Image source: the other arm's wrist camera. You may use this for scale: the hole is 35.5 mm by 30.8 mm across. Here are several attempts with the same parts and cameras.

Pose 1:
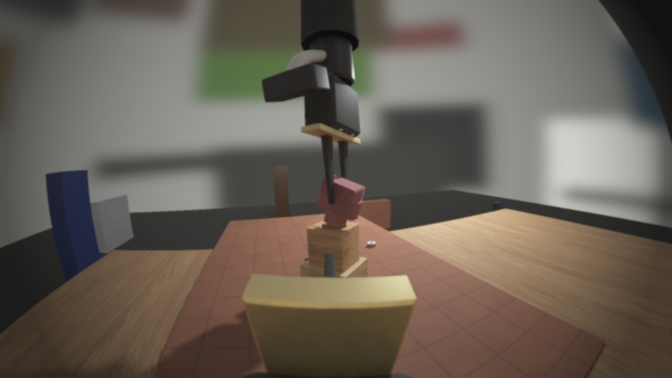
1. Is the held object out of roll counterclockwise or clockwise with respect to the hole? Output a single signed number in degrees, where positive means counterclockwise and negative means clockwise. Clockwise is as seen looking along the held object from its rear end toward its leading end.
-1
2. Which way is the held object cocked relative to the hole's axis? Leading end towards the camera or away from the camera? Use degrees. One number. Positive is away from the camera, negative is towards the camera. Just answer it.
13
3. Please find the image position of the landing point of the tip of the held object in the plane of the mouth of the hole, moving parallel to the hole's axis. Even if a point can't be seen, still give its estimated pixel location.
(334, 225)

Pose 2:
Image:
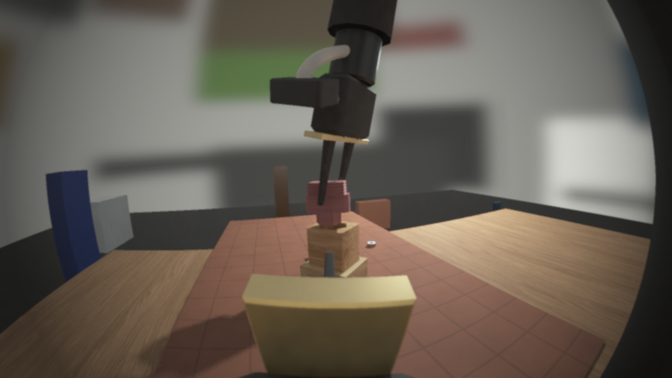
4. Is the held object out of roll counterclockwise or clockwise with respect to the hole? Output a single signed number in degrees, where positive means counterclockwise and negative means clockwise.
24
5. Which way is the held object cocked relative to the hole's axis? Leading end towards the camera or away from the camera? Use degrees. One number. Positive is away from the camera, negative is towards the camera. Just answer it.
0
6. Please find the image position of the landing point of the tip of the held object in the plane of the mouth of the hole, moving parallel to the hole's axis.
(329, 225)
